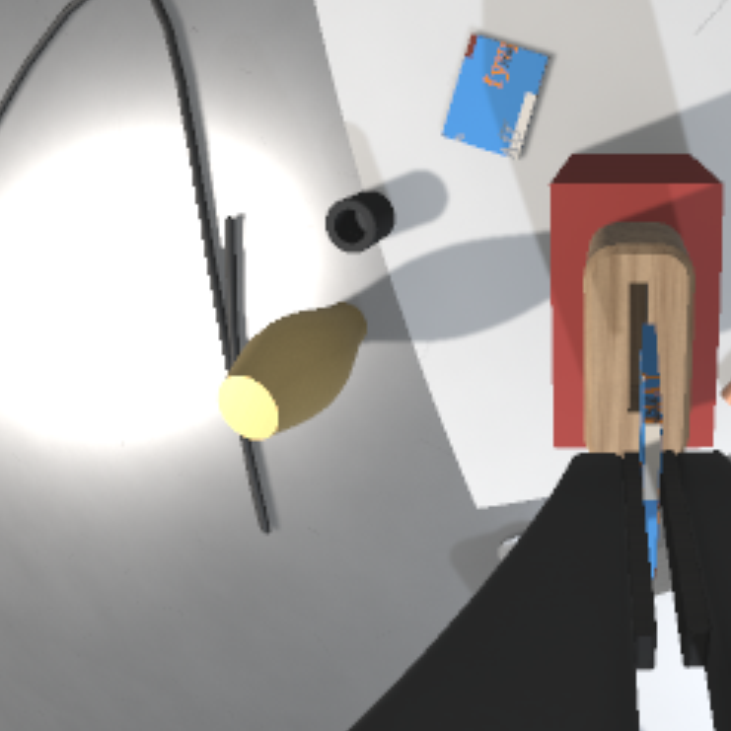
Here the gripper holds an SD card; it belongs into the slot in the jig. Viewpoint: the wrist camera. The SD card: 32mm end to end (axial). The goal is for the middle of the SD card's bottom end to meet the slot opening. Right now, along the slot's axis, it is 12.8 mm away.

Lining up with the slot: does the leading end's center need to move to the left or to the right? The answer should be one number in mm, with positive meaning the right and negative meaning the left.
-0.9
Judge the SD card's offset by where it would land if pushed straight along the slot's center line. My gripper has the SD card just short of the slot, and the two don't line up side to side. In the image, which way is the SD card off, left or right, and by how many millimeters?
Right, 0.9 mm
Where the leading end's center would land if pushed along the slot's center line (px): (644, 362)
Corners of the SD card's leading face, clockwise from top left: (641, 323), (655, 323), (652, 454), (639, 454)
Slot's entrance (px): (638, 350)
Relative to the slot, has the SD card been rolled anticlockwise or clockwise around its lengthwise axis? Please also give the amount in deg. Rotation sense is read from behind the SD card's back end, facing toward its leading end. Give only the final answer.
0°
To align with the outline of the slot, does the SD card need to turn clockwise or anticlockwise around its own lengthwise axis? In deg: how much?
0°
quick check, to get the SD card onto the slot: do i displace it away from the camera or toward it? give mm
toward the camera, 2.4 mm
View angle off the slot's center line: 22°
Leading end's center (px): (647, 392)
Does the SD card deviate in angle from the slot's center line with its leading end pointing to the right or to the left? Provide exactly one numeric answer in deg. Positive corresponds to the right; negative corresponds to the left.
2
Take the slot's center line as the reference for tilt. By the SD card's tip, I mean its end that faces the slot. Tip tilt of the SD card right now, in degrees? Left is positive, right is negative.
-2°
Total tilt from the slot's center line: 2°
